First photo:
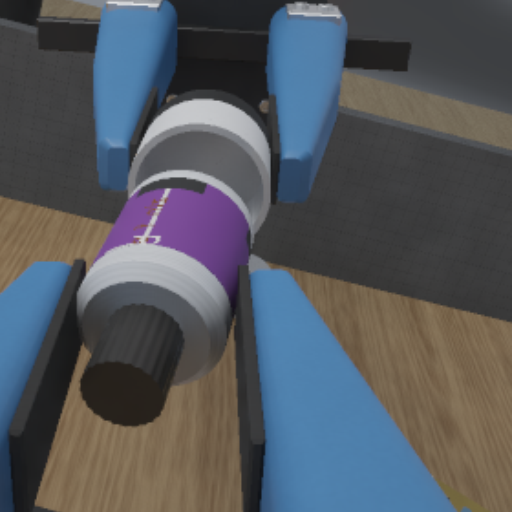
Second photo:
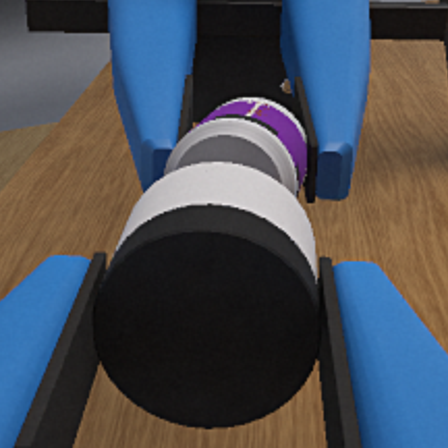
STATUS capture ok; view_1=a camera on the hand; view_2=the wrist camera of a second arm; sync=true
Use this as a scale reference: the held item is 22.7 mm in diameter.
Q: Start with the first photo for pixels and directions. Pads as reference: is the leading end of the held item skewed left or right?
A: right

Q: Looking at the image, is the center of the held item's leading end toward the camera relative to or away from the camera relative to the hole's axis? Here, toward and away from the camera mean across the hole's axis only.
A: toward

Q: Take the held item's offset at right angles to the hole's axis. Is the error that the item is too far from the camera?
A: No

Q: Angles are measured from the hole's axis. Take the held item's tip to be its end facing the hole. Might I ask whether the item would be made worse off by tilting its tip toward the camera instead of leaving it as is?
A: Yes

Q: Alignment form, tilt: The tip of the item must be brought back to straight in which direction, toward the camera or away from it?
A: The tip must be brought back 7° away from the camera.

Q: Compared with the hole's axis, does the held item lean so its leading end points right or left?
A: right

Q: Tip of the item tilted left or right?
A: Right
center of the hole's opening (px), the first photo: [198, 192]
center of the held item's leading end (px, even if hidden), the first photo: [190, 223]
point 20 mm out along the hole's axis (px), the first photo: [189, 237]
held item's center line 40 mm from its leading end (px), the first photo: [127, 379]
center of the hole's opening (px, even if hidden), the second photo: [219, 253]
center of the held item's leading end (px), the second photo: [226, 190]
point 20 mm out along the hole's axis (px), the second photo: [227, 203]
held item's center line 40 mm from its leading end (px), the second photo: [259, 144]
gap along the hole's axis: 19.5 mm
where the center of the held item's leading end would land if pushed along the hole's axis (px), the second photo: [218, 237]
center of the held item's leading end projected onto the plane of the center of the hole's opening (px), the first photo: [199, 180]
